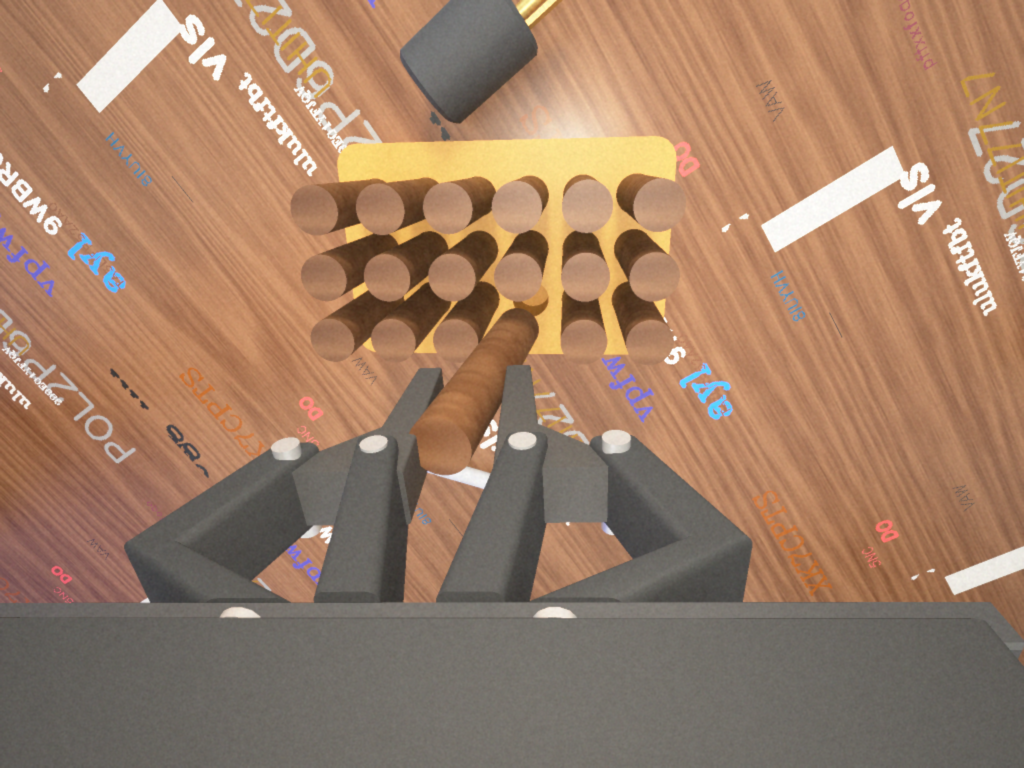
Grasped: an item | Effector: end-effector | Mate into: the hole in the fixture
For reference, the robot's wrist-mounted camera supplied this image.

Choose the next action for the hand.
Tilt the item's tail end 8° to the right and 3° toward the top of the picture, pivoting on its tip. Shift the item 1 mm to the right. Then guide it straight in.
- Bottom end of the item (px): (518, 328)
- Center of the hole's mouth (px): (530, 299)
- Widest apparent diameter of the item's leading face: 43 px
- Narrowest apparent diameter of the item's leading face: 39 px
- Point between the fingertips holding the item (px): (476, 388)
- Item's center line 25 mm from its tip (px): (495, 362)
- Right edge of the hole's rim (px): (548, 299)
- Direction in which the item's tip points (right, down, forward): [0.23, -0.41, 0.88]
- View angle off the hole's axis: 13°
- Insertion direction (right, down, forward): [0.09, -0.36, 0.93]
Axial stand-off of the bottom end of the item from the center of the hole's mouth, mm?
Hard to tell when looking along the axis: probably 28 to 49 mm. A look from the side would help.
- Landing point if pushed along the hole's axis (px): (526, 299)
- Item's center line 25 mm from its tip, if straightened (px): (509, 357)
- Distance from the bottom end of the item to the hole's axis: 1 mm
